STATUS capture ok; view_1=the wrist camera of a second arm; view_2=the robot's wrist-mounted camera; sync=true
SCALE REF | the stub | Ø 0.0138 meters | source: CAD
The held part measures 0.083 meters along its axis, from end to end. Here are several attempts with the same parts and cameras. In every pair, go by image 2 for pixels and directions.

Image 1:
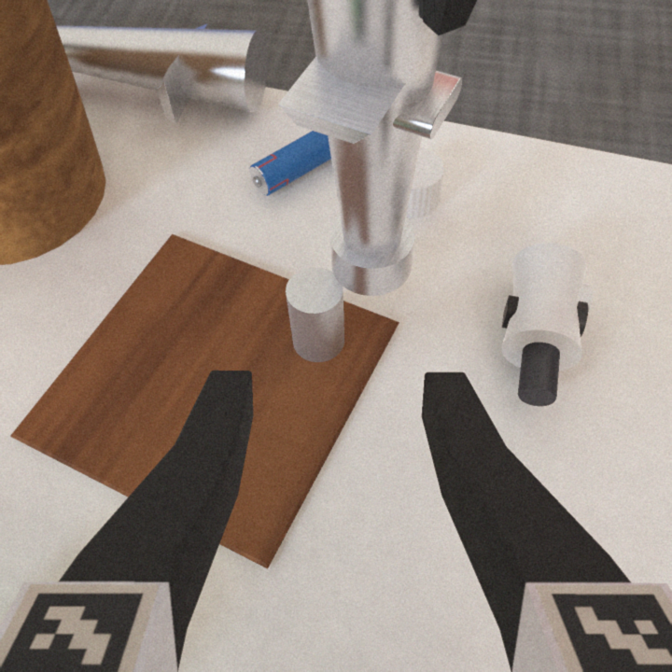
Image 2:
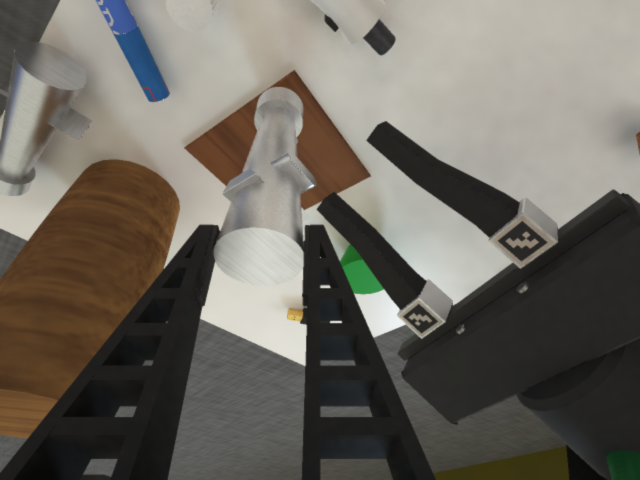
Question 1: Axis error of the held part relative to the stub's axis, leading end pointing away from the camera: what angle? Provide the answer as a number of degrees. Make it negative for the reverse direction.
0

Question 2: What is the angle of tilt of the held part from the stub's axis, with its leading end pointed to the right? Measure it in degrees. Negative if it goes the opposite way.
0

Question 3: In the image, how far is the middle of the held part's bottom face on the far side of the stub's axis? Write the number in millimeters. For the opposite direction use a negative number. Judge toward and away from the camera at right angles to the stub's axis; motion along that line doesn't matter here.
-15.5

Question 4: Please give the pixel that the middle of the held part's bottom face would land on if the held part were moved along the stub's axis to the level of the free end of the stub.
(280, 108)

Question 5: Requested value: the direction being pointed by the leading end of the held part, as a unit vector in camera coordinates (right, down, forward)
[0.00, -0.74, 0.67]

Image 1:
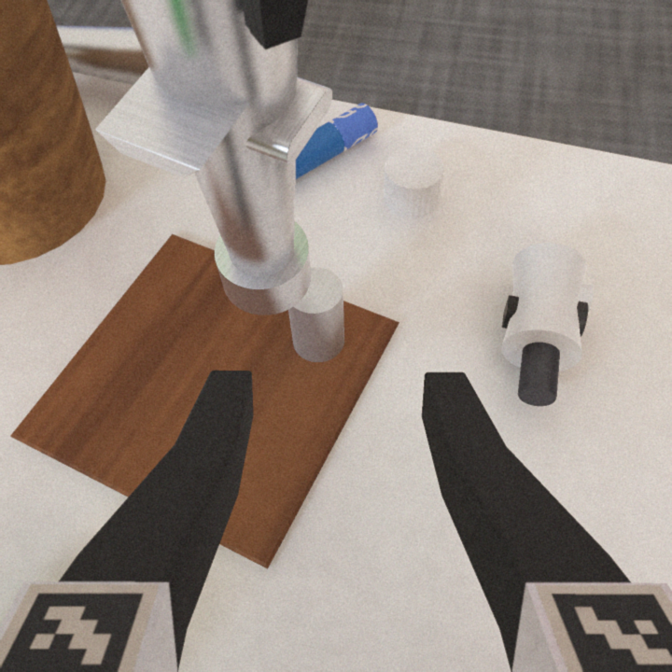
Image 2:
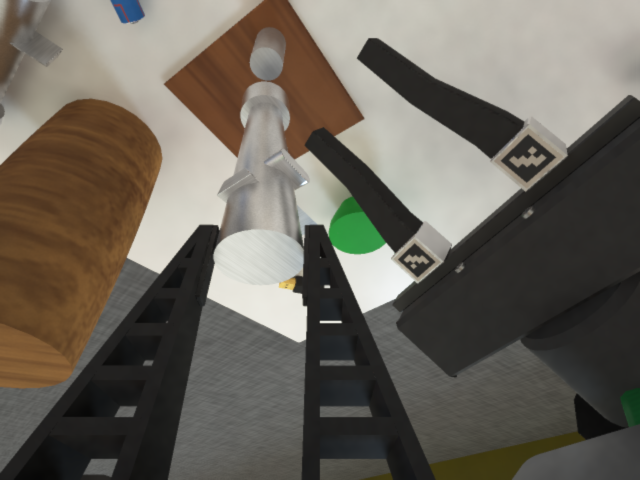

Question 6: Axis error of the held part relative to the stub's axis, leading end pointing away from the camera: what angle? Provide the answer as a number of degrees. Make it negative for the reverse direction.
-1

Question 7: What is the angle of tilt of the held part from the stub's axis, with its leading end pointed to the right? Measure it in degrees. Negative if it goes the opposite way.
-5

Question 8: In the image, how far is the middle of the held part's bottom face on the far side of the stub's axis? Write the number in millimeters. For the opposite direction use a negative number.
10.7

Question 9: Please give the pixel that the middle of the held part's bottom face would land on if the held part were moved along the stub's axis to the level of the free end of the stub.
(268, 90)

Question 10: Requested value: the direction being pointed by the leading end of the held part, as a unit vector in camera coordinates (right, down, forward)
[-0.07, -0.76, 0.65]
